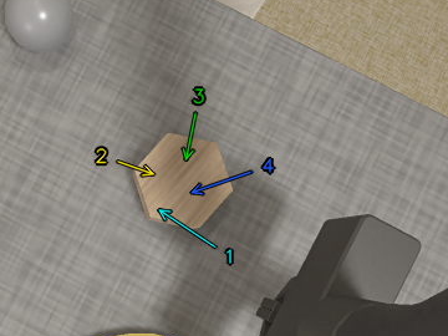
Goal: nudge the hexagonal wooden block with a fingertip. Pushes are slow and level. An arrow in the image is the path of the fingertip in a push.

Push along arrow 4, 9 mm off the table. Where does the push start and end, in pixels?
From (251, 171) to (192, 192)

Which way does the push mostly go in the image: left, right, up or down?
left

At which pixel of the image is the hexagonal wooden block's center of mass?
(180, 182)

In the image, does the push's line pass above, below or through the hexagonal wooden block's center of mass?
Below it

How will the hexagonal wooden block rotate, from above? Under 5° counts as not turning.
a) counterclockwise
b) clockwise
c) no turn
b
